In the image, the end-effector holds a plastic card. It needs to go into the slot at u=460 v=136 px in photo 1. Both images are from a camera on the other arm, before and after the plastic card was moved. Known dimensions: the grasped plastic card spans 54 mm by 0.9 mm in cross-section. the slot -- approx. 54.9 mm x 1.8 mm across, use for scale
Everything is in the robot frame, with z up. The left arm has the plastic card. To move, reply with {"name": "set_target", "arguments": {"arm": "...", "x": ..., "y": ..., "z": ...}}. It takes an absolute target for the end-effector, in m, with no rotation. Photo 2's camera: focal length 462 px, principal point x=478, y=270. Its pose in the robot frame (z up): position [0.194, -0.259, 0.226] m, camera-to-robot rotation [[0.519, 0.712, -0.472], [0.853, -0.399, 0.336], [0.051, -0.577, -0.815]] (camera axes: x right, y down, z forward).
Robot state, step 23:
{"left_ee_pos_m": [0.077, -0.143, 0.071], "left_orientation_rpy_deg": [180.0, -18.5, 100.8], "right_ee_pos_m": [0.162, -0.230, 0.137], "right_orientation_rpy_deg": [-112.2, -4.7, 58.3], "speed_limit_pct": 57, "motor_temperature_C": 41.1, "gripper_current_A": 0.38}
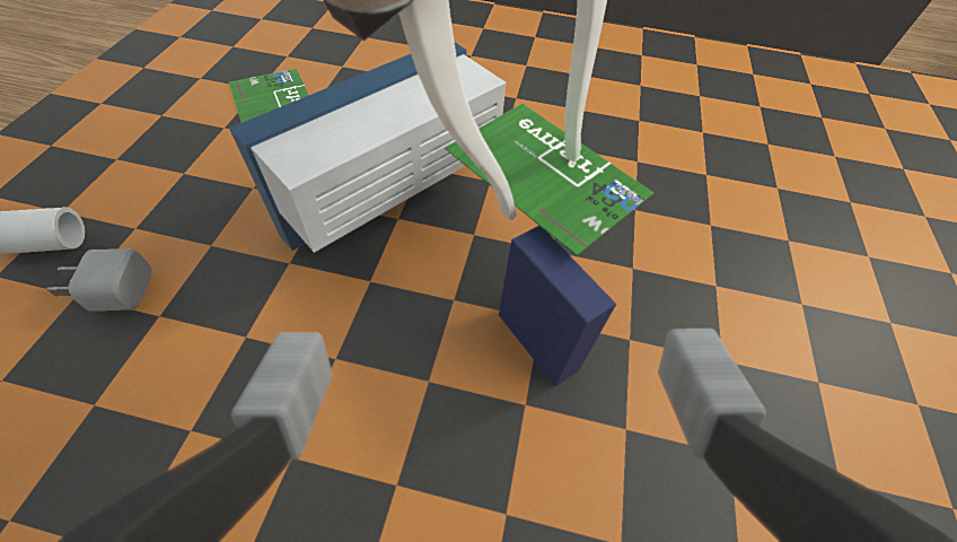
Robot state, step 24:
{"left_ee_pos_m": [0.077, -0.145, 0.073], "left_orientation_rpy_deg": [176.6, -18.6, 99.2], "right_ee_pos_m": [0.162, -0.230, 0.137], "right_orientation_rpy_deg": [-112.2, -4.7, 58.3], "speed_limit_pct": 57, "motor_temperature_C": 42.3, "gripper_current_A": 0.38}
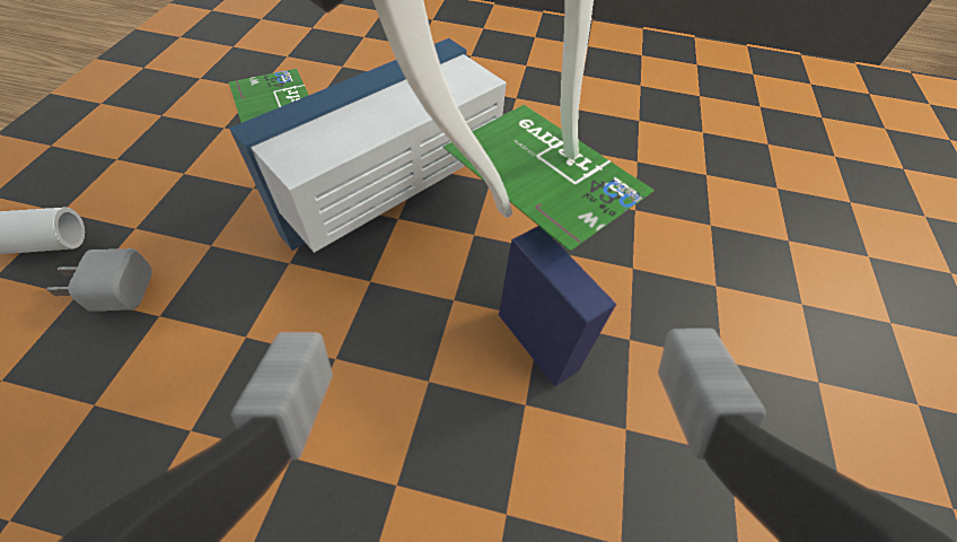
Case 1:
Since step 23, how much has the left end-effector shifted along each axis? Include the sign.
[0.000, -0.002, 0.002]
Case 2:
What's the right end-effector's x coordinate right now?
0.162
